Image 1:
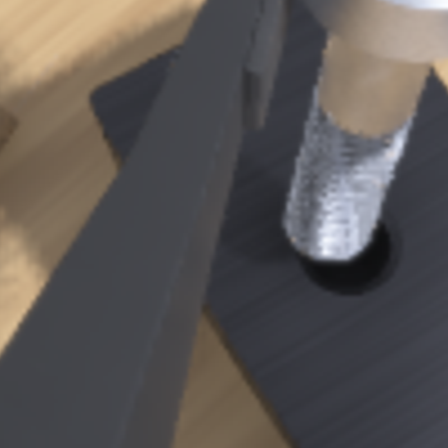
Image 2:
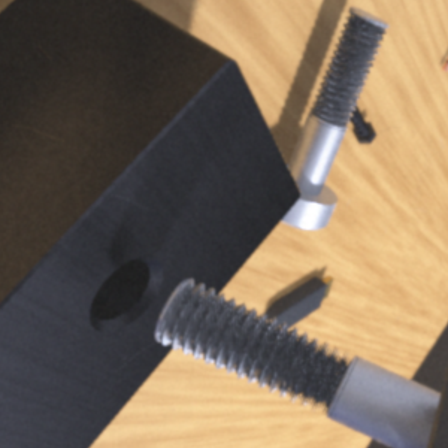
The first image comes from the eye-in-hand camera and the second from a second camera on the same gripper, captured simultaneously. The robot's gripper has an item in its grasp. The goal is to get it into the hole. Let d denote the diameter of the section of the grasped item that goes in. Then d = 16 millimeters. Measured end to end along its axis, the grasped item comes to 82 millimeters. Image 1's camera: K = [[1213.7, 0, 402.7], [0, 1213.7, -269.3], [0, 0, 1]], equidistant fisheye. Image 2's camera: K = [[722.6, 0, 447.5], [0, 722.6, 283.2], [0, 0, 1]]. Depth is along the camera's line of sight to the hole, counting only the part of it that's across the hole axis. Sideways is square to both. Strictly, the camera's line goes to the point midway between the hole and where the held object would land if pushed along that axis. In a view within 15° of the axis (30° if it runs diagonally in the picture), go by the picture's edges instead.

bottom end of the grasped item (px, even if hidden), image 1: (327, 225)
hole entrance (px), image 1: (349, 243)
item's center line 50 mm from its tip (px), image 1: (376, 61)
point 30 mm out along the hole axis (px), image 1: (361, 210)
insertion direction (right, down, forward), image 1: [-0.11, 0.57, 0.81]
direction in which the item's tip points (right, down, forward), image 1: [-0.19, 0.79, 0.58]
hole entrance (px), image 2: (127, 294)
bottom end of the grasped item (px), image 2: (172, 309)
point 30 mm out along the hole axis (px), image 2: (225, 366)
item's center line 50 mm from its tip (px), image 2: (376, 402)
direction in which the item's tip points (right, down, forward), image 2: [-0.90, -0.43, -0.06]
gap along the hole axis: 13.1 mm
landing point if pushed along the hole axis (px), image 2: (130, 278)
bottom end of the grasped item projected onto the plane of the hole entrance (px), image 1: (323, 238)

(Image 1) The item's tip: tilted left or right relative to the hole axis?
left

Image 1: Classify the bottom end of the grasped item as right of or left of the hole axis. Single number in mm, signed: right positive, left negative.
-4.8

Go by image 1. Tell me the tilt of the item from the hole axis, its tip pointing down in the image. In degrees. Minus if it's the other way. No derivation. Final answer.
18

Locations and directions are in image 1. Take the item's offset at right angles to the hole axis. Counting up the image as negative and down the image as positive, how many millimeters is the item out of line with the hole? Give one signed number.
-0.8 mm

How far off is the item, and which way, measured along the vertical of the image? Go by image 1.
0.8 mm toward the top
